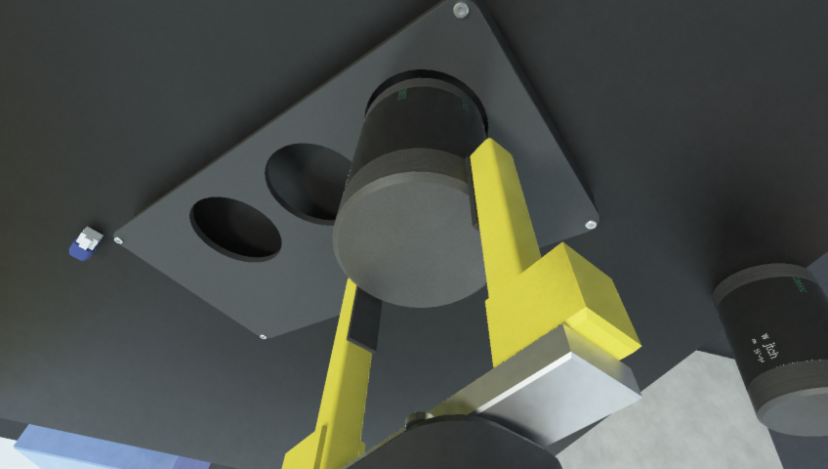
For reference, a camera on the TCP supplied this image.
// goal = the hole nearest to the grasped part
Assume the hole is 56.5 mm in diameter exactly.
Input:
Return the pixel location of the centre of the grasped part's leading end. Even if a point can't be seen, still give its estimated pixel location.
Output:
(423,136)
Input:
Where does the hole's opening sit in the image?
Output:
(425,128)
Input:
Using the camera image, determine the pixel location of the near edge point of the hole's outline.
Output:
(438,71)
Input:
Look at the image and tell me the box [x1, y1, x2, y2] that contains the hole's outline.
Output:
[364, 69, 487, 177]
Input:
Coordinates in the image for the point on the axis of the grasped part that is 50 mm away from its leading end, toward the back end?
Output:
(421,198)
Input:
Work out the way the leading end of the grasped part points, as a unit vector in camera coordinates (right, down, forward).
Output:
[0.03, -0.61, 0.80]
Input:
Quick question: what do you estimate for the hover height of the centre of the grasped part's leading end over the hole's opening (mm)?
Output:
6.3 mm
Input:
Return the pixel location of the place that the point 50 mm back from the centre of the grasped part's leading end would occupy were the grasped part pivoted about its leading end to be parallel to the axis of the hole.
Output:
(406,213)
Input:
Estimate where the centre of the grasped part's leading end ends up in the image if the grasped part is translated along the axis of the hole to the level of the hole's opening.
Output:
(425,128)
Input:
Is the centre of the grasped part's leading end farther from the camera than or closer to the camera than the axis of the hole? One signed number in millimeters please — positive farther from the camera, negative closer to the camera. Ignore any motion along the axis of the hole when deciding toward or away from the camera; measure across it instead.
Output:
0.1
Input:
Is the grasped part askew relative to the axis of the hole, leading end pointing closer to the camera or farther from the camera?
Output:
Farther
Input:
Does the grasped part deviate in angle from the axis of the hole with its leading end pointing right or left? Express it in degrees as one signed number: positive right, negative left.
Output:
-4.7
